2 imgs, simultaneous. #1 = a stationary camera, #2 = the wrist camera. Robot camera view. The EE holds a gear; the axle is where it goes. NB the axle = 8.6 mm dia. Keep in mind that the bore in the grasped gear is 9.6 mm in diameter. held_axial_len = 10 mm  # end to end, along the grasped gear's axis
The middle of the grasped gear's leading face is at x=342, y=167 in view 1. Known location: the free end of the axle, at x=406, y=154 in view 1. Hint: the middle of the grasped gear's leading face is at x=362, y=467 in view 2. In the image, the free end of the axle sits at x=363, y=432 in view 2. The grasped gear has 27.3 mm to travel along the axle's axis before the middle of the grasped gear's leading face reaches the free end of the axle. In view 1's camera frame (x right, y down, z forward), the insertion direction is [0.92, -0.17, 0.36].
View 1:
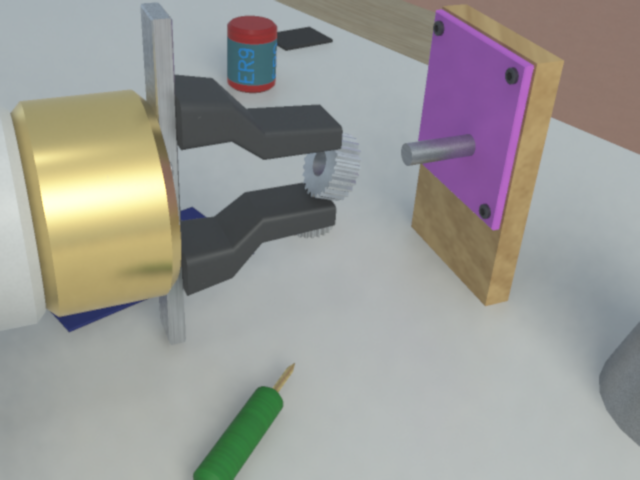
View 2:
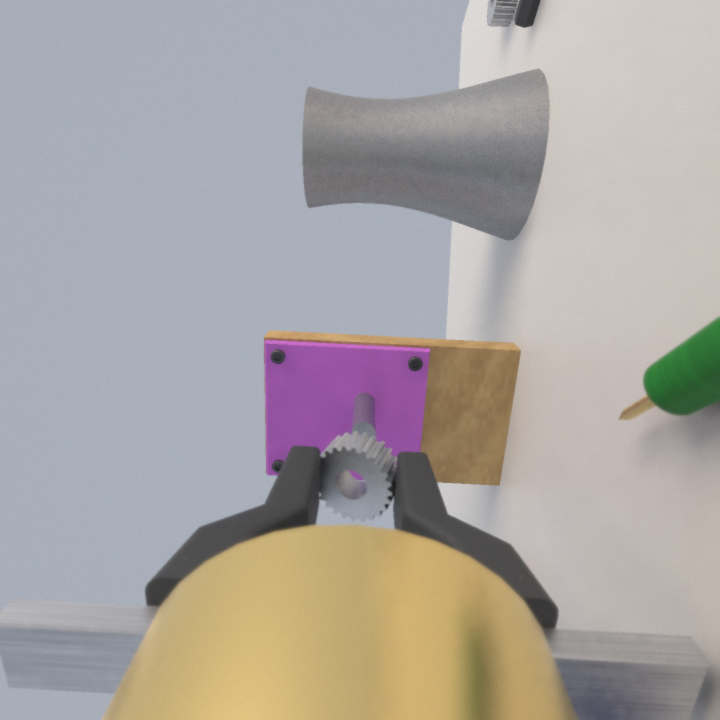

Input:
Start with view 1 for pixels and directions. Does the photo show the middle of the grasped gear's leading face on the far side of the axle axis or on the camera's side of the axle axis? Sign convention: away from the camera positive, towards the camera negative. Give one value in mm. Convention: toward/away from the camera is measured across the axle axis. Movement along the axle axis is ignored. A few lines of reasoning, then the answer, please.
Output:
View 1: leading end at x=342, y=167, axle at x=406, y=154
View 2: leading end at x=362, y=467, axle at x=363, y=432
Let g be the gap along the axis, d the offset away from view 1's camera, and s the offset downward in view 1
s ≈ 1.1 mm
In view 1 it looks 23.3 mm out along the axis: 0.88 g + 0.47 d = 23.3
In view 2 it looks 10.5 mm out along the axis: 0.45 g + 0.77 d - 0.45 s = 10.5
Solving: g = 27.4 mm, d = -1.7 mm
=> -1.7
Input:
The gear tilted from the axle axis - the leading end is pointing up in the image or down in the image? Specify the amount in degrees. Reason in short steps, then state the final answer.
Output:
Leading end at x=342, y=167
10 mm back along its center line: x=318, y=163
If it were straight, that would be at x=317, y=171
The difference has a component of 8.1 px up in the image
At about 2.83 px/mm, that's 8.1 / 2.83 = 2.9 mm
Its rear end leans asin(2.9 / 10) = 17° that way, so its leading end points down in the image
=> Down, 17°
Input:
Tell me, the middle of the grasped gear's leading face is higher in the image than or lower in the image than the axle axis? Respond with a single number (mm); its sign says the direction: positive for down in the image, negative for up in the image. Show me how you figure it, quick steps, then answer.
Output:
Leading end at x=342, y=167, axle at x=406, y=154
Gap along the axis ≈ 27.3 mm
Pushed straight on, it lands at x=409, y=157
Its miss has a component of 2.9 px down in the image
Scale that way ≈ 2.68 px/mm
Offset = 2.9 / 2.68 = 1.1 mm
=> 1.1
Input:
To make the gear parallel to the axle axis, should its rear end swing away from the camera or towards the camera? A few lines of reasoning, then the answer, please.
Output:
Leading end at x=342, y=167
10 mm back along its center line: x=318, y=163
If it were straight, that would be at x=317, y=171
The difference has a component of 1.4 px towards the camera
At about 1.04 px/mm, that's 1.4 / 1.04 = 1.3 mm
Its rear end leans asin(1.3 / 10) = 7° that way, so its leading end points away from the camera
=> Away
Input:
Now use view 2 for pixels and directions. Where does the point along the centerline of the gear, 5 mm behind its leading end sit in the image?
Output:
x=356, y=476
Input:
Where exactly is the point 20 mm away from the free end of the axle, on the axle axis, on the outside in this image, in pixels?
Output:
x=362, y=461
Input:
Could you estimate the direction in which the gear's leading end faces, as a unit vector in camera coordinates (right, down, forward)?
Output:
[0.34, -0.31, 0.89]
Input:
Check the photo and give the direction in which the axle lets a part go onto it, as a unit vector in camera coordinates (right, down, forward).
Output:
[0.02, -0.31, 0.95]
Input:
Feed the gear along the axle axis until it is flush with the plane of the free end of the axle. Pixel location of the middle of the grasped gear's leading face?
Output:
x=363, y=427
